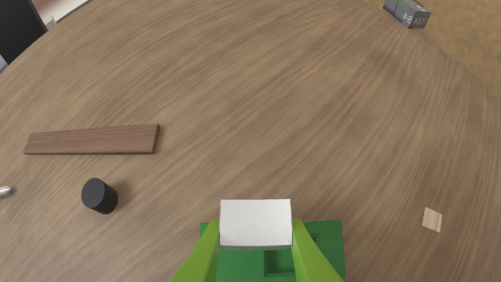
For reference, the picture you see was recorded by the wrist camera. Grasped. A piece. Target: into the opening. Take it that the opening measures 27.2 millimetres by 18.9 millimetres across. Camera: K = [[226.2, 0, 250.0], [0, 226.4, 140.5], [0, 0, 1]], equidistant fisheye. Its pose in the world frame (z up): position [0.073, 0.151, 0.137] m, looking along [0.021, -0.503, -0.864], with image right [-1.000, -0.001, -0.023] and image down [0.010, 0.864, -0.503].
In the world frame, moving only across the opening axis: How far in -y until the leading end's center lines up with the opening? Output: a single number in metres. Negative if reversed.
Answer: -0.011
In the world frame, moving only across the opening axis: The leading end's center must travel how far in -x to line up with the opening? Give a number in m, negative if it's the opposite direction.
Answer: 0.020
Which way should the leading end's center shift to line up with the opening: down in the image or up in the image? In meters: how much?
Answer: down, 0.011 m
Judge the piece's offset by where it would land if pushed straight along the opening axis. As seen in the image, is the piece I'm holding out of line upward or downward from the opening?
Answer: upward
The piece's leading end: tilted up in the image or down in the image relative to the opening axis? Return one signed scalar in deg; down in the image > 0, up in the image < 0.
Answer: 1
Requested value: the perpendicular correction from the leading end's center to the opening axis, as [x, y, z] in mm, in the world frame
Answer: [-19.7, 11.4, 0.0]
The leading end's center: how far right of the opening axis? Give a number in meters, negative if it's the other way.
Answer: -0.020
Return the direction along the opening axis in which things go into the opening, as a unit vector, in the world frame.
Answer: [0.00, 0.00, -1.00]
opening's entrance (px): (292, 255)
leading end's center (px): (255, 231)
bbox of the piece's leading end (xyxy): [227, 212, 284, 250]
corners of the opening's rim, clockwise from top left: (267, 239), (316, 236), (318, 270), (267, 273)
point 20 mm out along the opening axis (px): (299, 254)
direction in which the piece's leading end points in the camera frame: [0.03, 0.51, 0.86]
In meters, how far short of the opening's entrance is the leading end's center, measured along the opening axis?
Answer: Can't tell exactly when looking along the axis: probably 0.012 to 0.025 m. A side view would settle it.
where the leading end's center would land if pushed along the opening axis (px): (255, 236)
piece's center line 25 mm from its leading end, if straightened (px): (255, 223)
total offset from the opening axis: 0.023 m
